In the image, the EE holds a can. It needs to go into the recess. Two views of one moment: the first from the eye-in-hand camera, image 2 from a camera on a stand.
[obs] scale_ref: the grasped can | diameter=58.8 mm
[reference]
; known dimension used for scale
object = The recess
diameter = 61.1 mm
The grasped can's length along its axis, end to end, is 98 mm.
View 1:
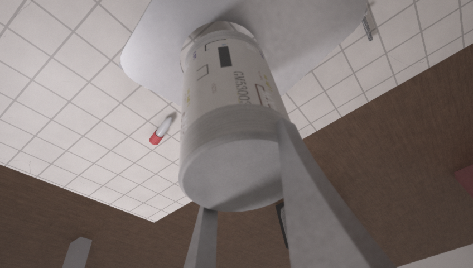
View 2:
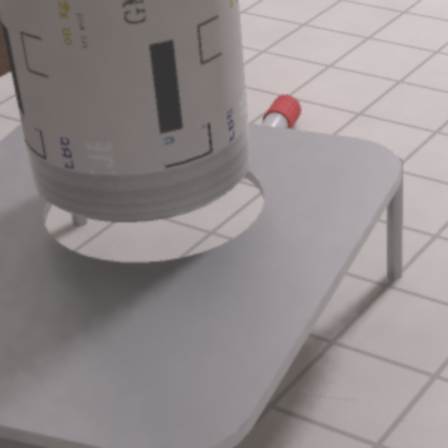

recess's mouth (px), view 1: (221, 62)
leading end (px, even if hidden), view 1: (225, 69)
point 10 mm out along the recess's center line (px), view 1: (222, 69)
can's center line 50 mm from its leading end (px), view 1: (232, 113)
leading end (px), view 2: (143, 170)
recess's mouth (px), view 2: (154, 202)
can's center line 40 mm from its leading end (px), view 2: (124, 29)
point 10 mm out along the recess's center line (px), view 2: (150, 170)
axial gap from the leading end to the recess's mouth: 11 mm
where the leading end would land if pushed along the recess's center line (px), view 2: (148, 204)
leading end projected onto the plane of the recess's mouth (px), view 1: (223, 61)

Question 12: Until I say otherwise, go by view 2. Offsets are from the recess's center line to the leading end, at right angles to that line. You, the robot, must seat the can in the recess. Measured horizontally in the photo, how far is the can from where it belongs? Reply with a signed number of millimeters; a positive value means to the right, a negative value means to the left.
-2 mm

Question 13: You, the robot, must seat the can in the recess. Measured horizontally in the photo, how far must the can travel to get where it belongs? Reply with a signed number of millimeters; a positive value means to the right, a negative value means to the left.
+2 mm

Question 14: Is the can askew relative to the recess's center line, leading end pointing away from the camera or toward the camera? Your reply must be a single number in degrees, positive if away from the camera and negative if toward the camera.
0
